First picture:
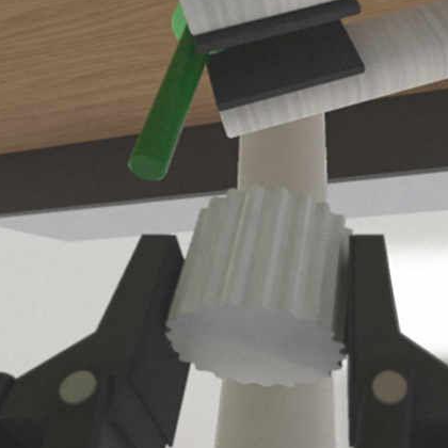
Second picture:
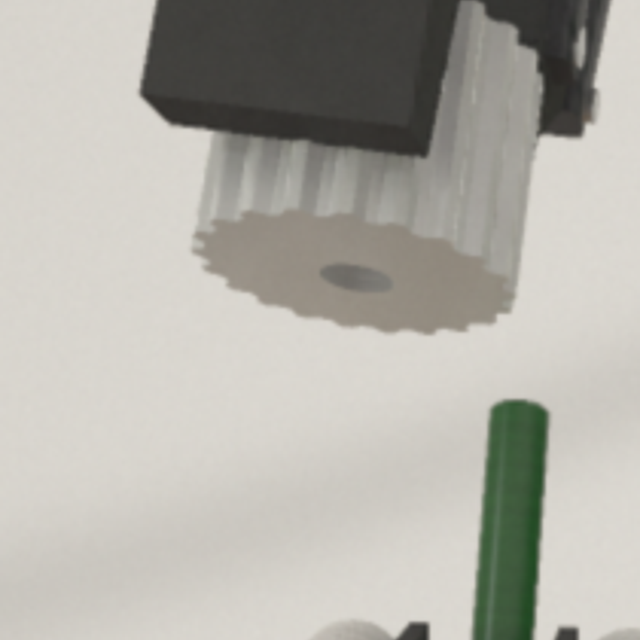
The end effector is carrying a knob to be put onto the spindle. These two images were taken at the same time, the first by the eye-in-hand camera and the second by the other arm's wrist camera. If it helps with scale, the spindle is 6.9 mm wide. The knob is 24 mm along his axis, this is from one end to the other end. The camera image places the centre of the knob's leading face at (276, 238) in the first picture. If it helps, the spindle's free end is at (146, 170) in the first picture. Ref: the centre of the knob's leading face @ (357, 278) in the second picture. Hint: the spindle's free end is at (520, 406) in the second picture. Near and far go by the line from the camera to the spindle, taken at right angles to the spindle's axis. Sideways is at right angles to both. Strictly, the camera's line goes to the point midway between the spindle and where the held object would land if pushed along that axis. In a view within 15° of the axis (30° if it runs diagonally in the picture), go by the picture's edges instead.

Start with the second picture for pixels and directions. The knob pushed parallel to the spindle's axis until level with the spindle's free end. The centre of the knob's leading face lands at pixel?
(352, 327)
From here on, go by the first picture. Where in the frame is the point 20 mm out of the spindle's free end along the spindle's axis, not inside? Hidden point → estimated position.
(110, 261)
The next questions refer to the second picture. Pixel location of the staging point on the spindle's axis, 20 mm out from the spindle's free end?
(532, 244)
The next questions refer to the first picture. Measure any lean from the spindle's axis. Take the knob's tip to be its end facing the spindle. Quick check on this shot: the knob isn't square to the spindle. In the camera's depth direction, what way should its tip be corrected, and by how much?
Toward the camera, 3°
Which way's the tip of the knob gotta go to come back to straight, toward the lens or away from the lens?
Toward
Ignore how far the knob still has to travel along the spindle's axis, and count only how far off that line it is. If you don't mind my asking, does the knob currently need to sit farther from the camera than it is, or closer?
closer
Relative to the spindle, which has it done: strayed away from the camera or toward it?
away
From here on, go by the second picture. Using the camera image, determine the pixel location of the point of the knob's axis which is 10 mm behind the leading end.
(371, 184)
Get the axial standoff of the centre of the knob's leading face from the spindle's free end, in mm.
5.1
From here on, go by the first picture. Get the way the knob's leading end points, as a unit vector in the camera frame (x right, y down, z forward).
[0.06, -0.78, 0.63]
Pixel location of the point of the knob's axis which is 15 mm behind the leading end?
(264, 304)
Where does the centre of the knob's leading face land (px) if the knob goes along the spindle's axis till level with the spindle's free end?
(280, 218)
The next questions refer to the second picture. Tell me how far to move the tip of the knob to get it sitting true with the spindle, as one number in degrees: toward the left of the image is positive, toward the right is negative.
-2°
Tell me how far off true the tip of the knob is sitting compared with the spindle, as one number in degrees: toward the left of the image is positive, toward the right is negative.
2°
